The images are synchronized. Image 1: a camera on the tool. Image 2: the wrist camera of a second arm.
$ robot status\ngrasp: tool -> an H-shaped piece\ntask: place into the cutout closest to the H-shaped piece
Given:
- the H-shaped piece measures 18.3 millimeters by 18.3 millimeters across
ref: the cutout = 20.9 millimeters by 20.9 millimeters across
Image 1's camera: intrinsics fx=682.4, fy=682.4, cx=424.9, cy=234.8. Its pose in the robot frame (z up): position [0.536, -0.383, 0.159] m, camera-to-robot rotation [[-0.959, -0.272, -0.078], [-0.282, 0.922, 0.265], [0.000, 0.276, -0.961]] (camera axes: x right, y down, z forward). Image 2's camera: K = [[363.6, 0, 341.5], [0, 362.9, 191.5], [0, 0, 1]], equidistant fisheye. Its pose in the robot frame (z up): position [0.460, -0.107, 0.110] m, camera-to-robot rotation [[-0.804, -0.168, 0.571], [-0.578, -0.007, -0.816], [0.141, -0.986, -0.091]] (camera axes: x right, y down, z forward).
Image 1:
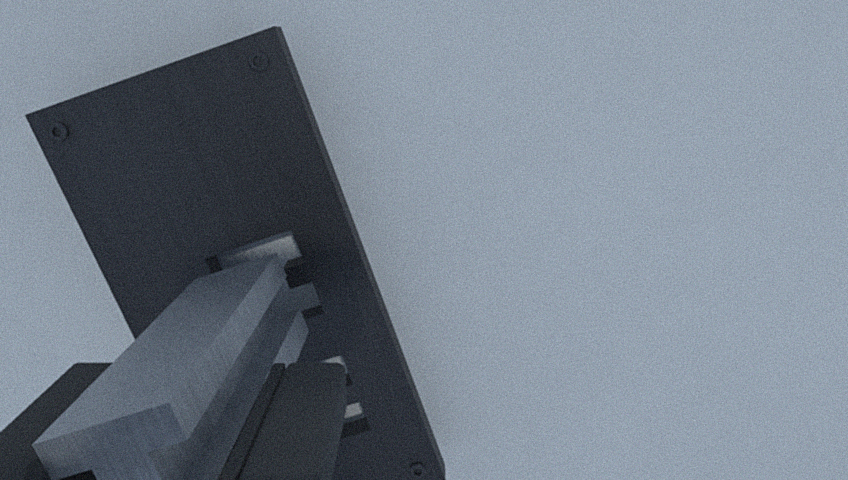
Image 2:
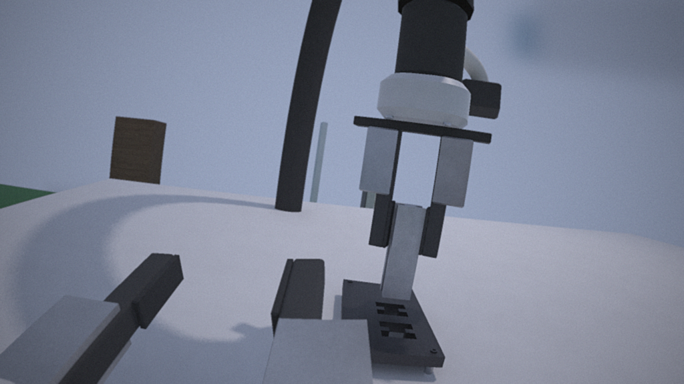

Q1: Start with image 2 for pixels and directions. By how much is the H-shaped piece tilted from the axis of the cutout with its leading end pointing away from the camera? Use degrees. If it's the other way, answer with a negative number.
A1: 0
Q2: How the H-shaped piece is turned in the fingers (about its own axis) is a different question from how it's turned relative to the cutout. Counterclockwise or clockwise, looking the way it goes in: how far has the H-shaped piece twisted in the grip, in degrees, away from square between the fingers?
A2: counterclockwise, 18 degrees
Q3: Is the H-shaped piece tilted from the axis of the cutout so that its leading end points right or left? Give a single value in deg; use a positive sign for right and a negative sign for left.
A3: 0
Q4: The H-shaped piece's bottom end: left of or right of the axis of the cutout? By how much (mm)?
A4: 0 mm
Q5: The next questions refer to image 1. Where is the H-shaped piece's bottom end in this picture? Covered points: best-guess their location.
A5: x=252, y=305
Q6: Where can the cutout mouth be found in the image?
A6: x=265, y=286
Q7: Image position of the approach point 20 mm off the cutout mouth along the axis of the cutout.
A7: x=242, y=321
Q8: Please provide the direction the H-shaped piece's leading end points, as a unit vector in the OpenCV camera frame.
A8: [0.00, -0.27, 0.96]
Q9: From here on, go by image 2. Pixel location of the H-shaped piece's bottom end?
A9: x=394, y=293
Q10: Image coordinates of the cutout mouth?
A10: x=391, y=309
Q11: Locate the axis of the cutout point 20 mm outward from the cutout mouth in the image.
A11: x=396, y=282
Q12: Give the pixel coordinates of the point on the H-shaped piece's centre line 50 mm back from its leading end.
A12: x=407, y=221
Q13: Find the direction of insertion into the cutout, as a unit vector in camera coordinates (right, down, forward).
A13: [-0.14, 0.99, 0.09]
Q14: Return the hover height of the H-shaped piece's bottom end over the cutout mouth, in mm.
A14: 11 mm
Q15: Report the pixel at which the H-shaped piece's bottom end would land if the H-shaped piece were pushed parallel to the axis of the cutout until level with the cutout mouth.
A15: x=391, y=309
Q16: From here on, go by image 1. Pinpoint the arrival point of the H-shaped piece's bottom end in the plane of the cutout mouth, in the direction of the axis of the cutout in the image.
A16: x=265, y=286
